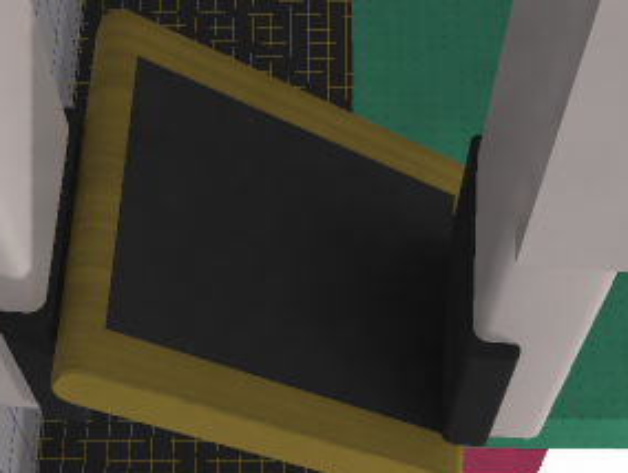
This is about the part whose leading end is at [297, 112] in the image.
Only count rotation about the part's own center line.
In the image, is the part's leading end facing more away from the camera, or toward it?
away
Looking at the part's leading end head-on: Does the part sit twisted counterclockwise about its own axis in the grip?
yes
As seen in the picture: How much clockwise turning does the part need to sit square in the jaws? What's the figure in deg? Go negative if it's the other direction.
-27
